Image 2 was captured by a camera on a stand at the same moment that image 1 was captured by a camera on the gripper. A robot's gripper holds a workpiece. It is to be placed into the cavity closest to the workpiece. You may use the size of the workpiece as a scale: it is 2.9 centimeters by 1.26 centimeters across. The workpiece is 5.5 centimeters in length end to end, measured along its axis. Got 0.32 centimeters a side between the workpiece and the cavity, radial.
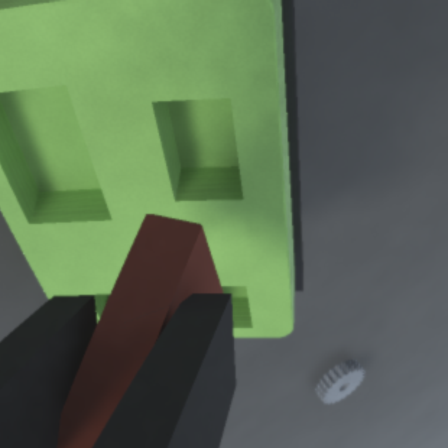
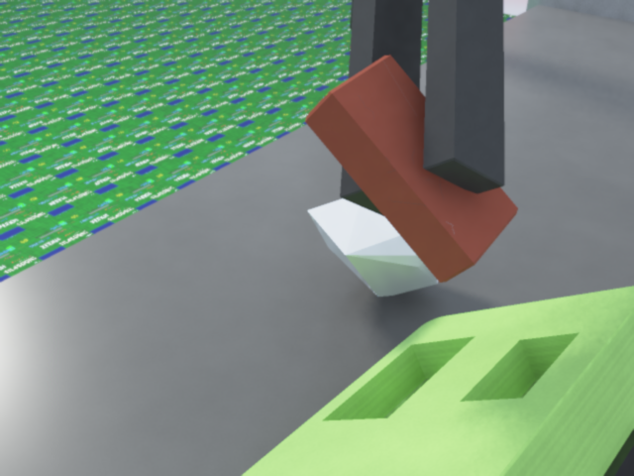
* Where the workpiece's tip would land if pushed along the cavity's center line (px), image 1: (204, 147)
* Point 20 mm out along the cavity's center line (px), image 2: (493, 298)
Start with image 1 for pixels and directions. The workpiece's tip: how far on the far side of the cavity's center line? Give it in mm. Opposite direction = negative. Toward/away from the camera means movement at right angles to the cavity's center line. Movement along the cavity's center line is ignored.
-2.2
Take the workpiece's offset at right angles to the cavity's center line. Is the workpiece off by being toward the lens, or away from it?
Toward the lens, 2.2 mm.
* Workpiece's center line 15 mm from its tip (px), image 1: (164, 312)
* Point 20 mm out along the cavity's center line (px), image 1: (190, 211)
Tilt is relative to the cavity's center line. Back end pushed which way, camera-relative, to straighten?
Toward the camera.
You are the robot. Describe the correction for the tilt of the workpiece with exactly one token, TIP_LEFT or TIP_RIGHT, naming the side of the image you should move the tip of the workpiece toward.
TIP_LEFT
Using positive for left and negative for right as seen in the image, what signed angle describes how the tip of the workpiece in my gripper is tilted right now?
-13°
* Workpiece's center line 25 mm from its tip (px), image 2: (420, 173)
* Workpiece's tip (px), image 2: (482, 247)
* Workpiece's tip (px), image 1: (188, 252)
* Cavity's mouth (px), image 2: (521, 366)
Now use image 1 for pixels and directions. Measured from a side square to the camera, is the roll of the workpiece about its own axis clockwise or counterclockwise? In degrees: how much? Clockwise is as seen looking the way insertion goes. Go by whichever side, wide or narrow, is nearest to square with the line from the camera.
22 degrees counterclockwise
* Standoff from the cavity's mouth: 33.8 mm
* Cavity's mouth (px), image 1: (200, 153)
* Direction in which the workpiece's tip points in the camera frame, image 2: [0.64, 0.77, 0.01]
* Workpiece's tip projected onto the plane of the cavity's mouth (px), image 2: (529, 362)
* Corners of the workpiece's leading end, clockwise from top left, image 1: (152, 213), (200, 223), (220, 286), (178, 276)
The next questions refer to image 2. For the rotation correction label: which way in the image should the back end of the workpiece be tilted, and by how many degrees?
Right, 17°
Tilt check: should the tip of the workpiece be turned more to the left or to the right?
left
